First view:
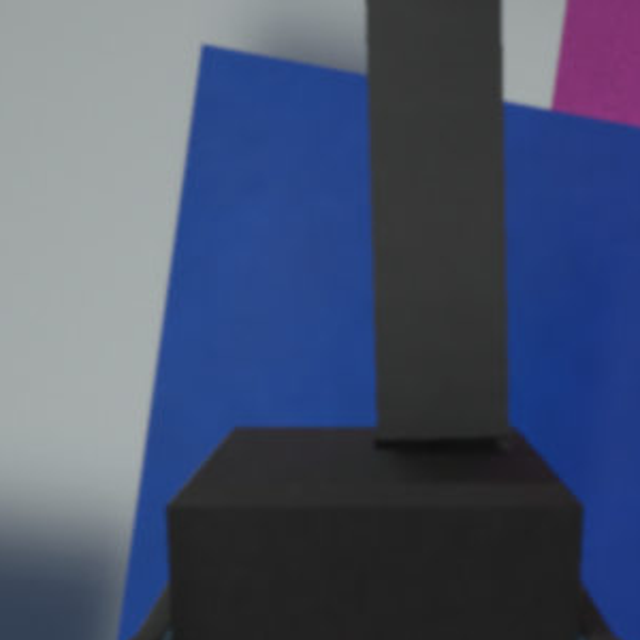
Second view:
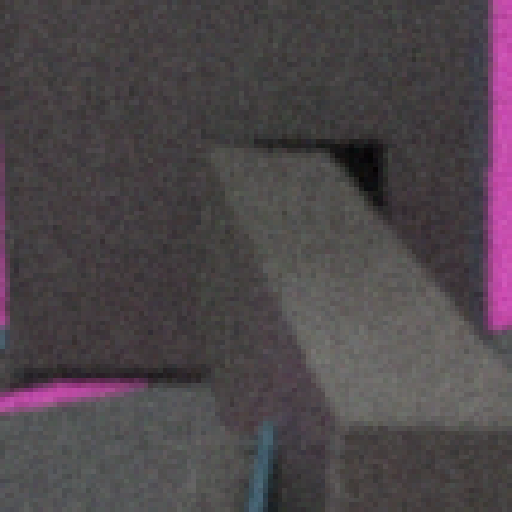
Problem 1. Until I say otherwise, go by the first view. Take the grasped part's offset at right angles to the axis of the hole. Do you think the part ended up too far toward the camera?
Yes
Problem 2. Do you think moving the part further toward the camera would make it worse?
Yes
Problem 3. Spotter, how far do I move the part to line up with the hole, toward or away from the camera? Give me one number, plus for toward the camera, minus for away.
-4.5 mm
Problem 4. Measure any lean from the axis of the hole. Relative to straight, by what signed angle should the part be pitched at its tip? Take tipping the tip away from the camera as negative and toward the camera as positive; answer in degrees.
-9°
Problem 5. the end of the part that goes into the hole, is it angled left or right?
right
